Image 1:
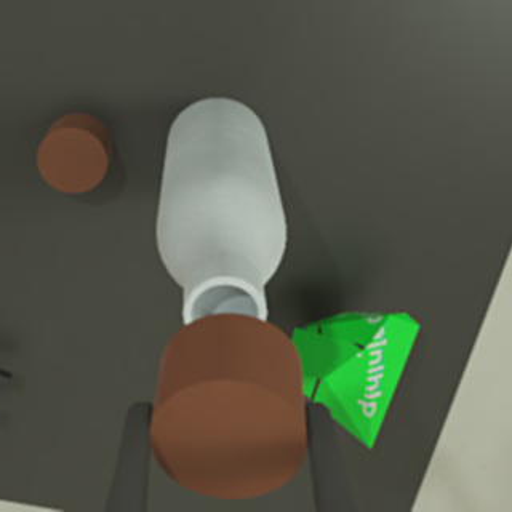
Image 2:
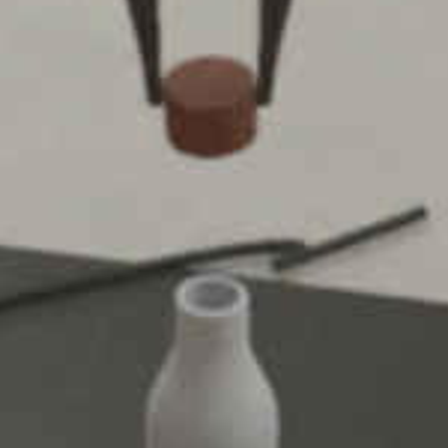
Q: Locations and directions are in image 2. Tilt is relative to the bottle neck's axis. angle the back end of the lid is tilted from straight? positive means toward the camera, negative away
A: +5°

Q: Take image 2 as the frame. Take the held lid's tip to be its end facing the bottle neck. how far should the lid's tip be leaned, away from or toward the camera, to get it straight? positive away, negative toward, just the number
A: -5°

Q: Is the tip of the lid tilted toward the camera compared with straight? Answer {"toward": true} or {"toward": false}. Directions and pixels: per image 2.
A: {"toward": false}

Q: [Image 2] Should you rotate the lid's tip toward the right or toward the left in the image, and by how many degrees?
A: Toward the left, 4°

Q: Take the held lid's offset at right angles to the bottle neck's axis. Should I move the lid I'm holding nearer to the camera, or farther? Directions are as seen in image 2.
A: I should move it nearer.

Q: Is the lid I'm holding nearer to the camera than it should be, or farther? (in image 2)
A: It's farther than it should be.

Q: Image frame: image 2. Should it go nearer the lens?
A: Yes
